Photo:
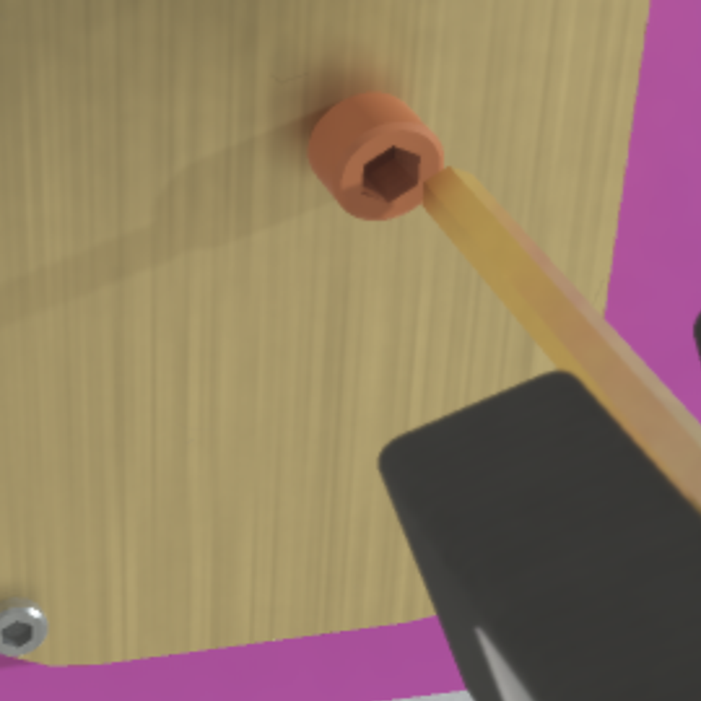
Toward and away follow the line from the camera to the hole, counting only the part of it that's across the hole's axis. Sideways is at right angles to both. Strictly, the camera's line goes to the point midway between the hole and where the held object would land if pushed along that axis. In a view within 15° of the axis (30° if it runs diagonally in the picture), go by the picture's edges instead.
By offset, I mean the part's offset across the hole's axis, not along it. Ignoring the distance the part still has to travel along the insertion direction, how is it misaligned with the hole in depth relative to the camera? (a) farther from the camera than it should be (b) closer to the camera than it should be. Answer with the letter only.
a

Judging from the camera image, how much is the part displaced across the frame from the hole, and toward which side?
1.8 mm toward the right

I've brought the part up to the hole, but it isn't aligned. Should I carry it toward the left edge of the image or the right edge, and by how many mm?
The left edge, 1.8 mm

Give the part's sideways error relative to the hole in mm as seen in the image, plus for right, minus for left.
+1.8 mm
